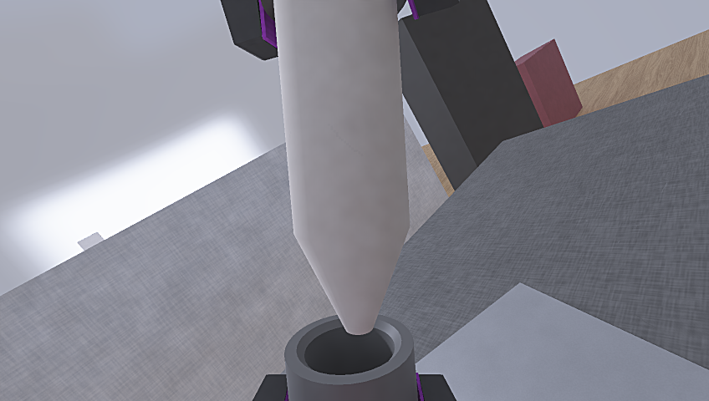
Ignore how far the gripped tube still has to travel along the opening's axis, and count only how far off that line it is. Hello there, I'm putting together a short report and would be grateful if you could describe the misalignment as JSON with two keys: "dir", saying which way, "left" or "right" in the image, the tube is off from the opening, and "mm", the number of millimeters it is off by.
{"dir": "right", "mm": 2.5}
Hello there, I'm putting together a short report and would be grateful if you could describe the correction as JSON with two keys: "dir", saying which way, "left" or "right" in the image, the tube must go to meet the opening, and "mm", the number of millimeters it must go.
{"dir": "left", "mm": 2.5}
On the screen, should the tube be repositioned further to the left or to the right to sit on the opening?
It should be repositioned further to the left.
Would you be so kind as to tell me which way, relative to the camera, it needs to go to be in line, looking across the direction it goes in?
Away from the camera
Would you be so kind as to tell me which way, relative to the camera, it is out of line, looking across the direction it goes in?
Toward the camera
